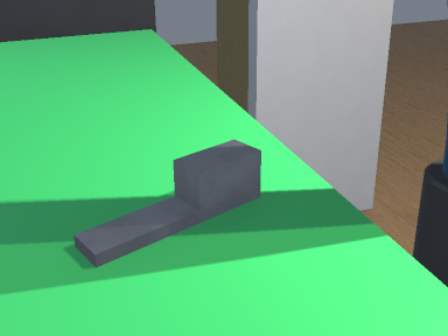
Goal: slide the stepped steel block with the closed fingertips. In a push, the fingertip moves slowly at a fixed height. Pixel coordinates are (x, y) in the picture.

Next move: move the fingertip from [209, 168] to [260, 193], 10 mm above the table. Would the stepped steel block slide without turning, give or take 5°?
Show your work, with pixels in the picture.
In the picture, it goes mostly right.
The center of mass is at [199, 191]. Projected to the push's height, it's at [199, 199].
The push's line passes above the center of mass.
Pushing right, above the center of mass, turns it clockwise.
Answer: No
